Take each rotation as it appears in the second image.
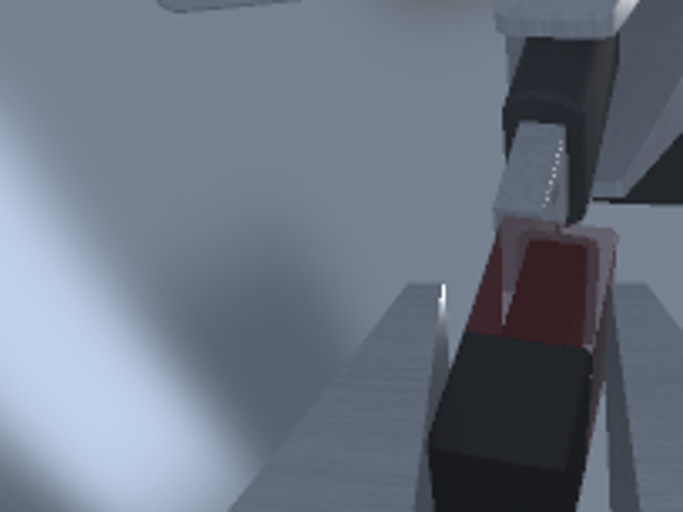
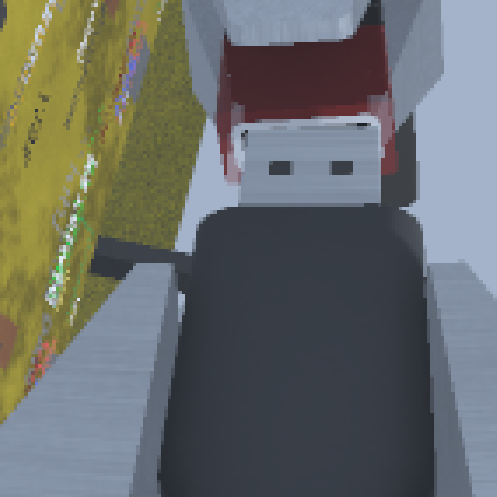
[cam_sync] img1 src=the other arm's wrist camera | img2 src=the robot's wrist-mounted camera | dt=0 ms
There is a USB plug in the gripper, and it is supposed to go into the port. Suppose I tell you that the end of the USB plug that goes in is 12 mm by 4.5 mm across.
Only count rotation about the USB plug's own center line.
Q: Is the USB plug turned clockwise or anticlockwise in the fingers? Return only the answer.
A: Anticlockwise
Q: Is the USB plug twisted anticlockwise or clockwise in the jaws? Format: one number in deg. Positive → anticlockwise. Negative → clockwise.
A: 3
